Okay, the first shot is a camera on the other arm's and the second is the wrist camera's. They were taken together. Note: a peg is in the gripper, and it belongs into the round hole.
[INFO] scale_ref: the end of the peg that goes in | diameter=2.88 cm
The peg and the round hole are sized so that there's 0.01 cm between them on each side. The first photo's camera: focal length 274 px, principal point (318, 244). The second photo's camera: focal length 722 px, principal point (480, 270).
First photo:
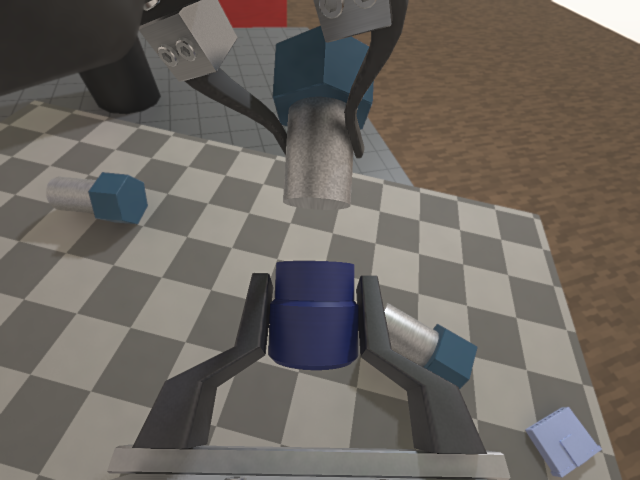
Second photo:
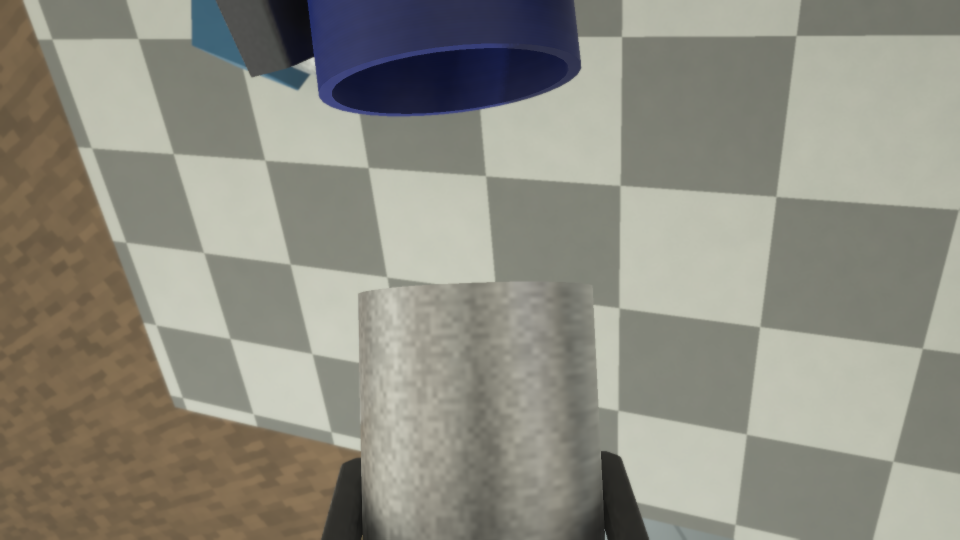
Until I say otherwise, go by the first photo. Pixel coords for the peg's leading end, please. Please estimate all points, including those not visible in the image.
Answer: (316, 204)
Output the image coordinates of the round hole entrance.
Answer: (315, 264)
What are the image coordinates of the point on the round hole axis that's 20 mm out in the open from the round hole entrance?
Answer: (316, 217)
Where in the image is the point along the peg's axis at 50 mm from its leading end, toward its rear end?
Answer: (323, 89)
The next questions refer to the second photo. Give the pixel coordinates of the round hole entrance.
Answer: (450, 85)
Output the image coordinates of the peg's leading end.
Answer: (475, 291)
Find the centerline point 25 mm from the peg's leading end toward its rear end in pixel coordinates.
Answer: (482, 498)
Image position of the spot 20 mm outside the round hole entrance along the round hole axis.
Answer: (469, 246)
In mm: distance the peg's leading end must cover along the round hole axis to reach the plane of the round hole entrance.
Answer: 25.6 mm
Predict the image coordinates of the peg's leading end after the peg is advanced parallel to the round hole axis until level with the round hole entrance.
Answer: (451, 85)
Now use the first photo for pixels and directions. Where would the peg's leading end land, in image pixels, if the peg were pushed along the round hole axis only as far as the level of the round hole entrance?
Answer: (315, 264)
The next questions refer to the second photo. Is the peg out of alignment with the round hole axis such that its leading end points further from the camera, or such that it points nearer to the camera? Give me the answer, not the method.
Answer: further
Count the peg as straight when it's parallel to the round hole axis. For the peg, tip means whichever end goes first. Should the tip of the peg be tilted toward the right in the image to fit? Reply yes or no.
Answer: no
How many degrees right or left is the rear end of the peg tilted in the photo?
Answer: 5° left.
